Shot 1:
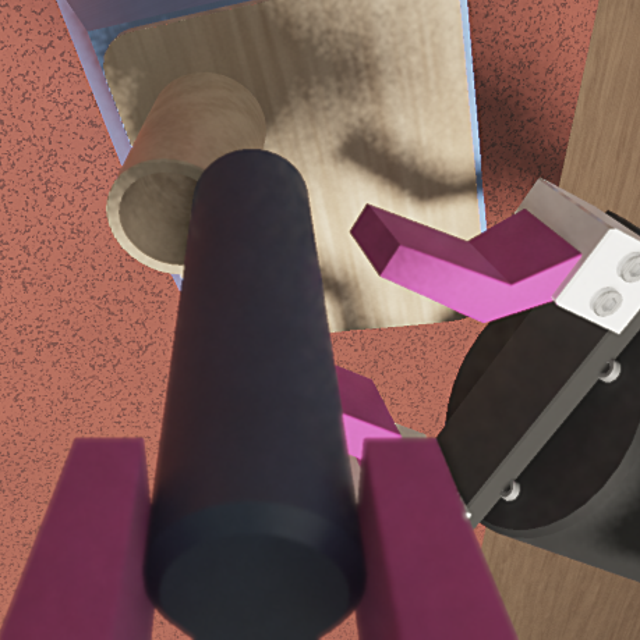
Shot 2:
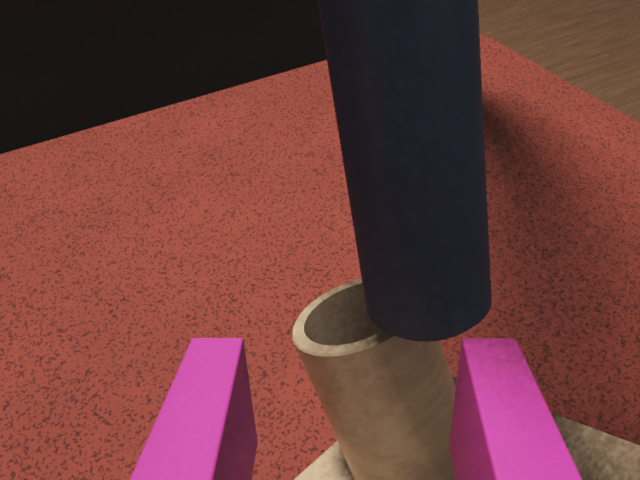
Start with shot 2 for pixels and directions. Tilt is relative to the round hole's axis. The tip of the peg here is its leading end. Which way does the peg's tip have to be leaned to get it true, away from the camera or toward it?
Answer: Toward

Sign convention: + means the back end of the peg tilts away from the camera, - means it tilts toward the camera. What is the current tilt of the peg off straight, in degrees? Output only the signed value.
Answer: -5

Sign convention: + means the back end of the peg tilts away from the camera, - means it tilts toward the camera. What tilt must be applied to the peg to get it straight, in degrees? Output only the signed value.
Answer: +5

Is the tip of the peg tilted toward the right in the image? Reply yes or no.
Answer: no

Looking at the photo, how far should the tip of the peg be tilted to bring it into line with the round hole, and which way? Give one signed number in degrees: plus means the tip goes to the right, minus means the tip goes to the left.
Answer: 10°

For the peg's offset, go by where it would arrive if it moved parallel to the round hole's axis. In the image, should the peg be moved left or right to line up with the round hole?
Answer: Left

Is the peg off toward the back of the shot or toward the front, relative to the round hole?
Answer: Toward the front

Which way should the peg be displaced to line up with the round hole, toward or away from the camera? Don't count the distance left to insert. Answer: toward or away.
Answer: away
